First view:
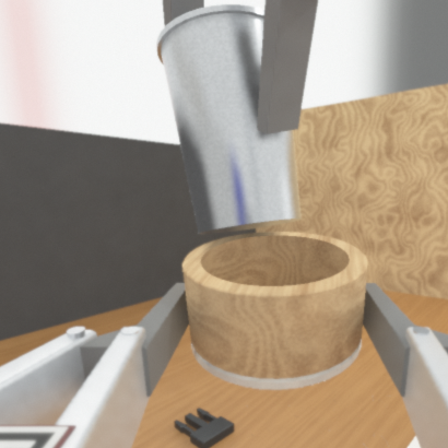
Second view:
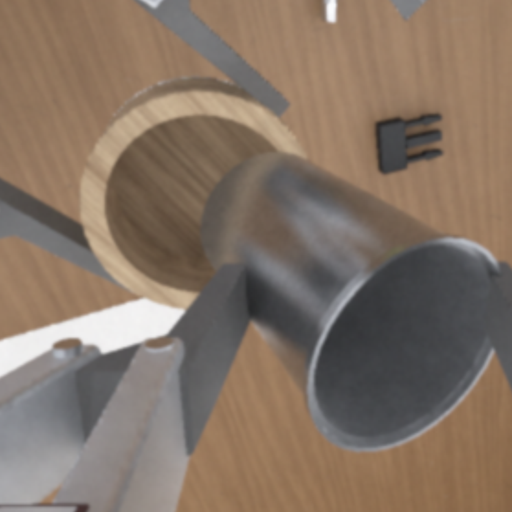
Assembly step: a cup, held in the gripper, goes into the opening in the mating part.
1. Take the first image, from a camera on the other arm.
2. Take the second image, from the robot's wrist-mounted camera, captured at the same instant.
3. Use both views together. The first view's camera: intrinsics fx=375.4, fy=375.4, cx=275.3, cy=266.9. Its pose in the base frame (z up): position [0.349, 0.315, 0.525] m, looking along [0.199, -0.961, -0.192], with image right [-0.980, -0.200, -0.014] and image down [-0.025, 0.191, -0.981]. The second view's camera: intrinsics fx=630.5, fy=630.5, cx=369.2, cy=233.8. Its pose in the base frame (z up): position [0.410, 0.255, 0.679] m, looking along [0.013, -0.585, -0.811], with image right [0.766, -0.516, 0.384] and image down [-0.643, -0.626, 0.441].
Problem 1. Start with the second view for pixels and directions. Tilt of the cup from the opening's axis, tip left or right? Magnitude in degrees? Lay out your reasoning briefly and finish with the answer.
Tip at (269, 220)
50 mm back along its center line: (357, 298)
If it were straight, that would be at (295, 291)
The difference has a component of 61.9 px right
At about 4.21 px/mm, that's 61.9 / 4.21 = 14.7 mm
Its rear end leans asin(14.7 / 50) = 17° that way, so its tip points left
Answer: left, 17°

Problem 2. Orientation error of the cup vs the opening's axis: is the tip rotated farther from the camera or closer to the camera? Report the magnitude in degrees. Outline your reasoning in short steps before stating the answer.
Tip at (269, 220)
50 mm back along its center line: (357, 298)
If it were straight, that would be at (295, 291)
The difference has a component of 27.0 px farther from the camera
At about 3.75 px/mm, that's 27.0 / 3.75 = 7.2 mm
Its rear end leans asin(7.2 / 50) = 8° that way, so its tip points closer to the camera
Answer: closer, 8°

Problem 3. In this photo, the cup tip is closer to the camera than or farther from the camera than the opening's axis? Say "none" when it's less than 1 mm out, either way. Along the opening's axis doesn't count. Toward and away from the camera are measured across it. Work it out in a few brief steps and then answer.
The second view: tip at (269, 220), opening at (204, 208)
The first view: tip at (250, 226), opening at (275, 256)
Let g be the gap along the axis, d the offset away from the second view's camera, and s the offset to the right in the second view
s ≈ 18.0 mm
In the second view it looks 5.0 mm out along the axis: 0.31 g + 0.94 d - 0.14 s = 5.0
In the first view it looks 12.6 mm out along the axis: 0.94 g + 0.25 d + 0.22 s = 12.6
Solving: g = 7.7 mm, d = 5.4 mm
Answer: farther
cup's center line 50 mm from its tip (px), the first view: (232, 105)
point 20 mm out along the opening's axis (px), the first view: (274, 205)
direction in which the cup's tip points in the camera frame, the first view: [0.14, 0.99, 0.06]
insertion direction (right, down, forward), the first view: [0.01, 0.93, 0.36]
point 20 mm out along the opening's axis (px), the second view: (206, 230)
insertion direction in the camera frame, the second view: [-0.26, -0.35, 0.90]
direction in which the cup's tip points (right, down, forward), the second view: [-0.55, -0.40, 0.74]
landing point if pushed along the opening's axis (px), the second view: (266, 212)
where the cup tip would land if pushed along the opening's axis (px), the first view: (251, 244)

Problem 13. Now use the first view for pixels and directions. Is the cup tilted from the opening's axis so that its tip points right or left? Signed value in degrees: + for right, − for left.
+7

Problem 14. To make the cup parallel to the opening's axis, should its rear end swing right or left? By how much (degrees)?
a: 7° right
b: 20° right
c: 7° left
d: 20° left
a
